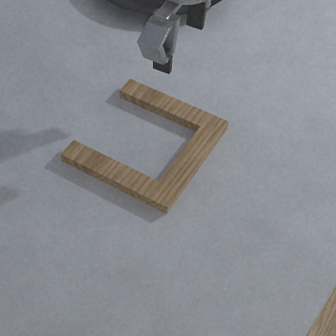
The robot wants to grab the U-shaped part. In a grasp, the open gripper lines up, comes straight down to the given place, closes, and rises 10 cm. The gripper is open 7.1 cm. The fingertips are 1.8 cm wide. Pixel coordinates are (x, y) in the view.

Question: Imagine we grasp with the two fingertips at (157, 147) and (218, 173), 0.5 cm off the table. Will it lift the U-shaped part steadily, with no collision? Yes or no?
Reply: Yes
